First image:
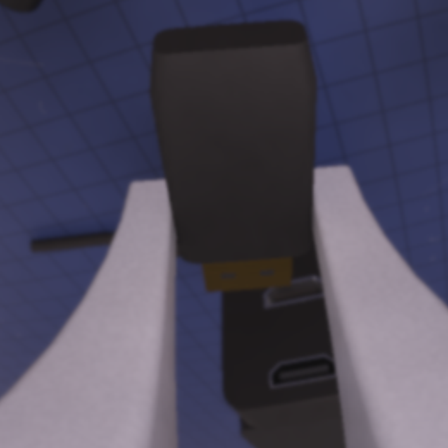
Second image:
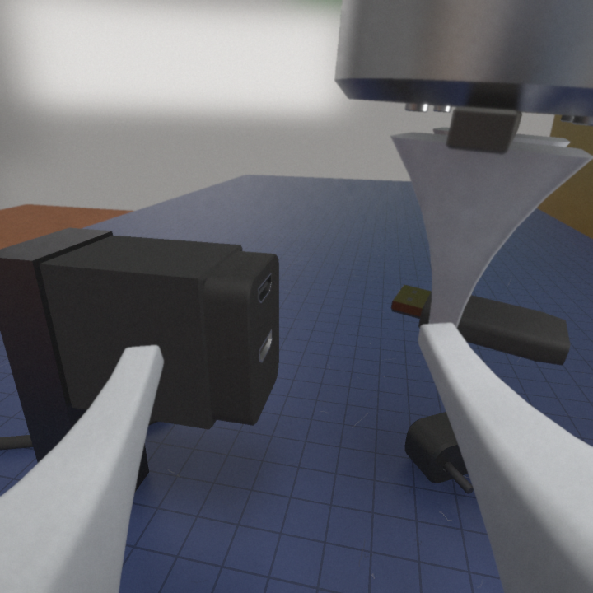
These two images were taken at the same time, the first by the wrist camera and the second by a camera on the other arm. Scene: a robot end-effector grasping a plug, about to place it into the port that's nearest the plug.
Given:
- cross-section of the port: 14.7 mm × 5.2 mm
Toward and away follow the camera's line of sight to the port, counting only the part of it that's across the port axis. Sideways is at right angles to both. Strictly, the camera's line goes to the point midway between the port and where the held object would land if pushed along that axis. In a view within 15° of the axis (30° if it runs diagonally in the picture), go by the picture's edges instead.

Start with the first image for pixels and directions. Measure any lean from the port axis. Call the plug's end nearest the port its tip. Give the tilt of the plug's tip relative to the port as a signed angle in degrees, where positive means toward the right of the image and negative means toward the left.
-15°
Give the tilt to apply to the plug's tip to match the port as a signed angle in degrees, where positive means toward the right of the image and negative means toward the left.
+15°
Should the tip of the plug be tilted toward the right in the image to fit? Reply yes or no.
yes
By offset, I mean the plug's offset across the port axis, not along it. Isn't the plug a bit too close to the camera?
Yes
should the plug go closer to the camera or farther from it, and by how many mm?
farther from the camera, 1 mm
